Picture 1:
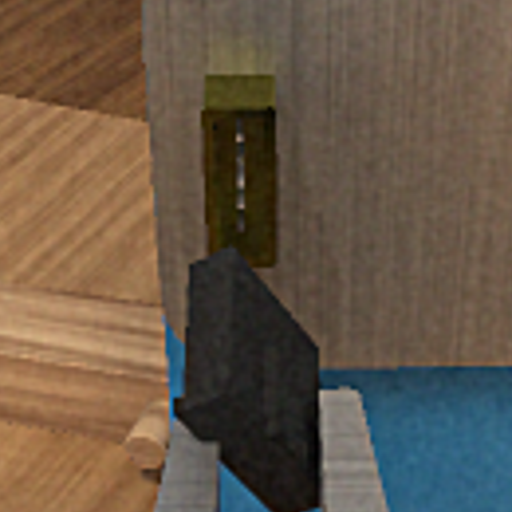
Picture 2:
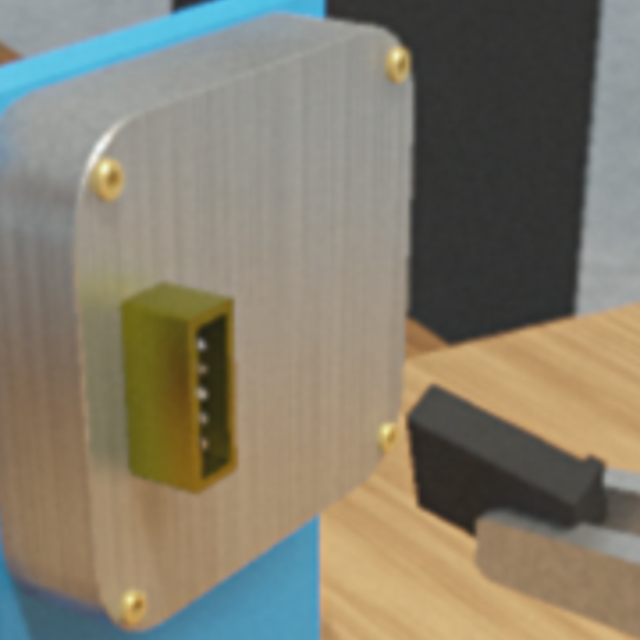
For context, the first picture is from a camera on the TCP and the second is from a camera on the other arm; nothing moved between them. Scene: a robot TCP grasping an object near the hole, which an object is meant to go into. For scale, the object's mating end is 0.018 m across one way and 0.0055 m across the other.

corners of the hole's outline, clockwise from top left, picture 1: [213, 119], [264, 118], [266, 257], [218, 258]
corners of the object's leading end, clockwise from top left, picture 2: [432, 379], [441, 472], [414, 508], [402, 417]

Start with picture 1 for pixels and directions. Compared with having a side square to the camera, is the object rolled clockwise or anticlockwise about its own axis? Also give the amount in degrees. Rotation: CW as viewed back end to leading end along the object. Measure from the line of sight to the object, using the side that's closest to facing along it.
anticlockwise, 32°
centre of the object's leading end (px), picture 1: [255, 307]
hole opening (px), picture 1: [240, 190]
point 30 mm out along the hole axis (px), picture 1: [237, 327]
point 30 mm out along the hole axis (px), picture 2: [444, 461]

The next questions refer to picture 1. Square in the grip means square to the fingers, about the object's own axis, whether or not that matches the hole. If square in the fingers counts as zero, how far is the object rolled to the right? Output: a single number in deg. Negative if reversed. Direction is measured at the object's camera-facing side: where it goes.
-31
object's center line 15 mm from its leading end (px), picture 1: [255, 414]

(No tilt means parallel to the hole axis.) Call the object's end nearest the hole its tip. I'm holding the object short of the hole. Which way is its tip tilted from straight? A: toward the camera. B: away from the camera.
A

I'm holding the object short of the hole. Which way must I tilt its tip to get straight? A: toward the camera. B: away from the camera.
B
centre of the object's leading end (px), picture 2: [423, 446]
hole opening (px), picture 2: [214, 397]
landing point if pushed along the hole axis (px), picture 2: [223, 391]

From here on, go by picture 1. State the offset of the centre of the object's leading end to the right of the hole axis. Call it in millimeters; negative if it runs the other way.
1.9

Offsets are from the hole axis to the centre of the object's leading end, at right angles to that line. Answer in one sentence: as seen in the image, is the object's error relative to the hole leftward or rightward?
Its error is rightward.
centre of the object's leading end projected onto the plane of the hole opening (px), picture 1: [256, 189]

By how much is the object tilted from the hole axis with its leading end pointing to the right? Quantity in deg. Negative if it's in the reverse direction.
0

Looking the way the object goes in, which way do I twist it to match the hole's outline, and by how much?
Clockwise, 31°

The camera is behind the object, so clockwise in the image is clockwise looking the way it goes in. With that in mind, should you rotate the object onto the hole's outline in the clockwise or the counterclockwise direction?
Rotate it in the clockwise direction.
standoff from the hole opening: 26.3 mm
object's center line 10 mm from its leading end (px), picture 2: [501, 487]

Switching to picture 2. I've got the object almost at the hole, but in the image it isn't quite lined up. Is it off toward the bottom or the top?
top
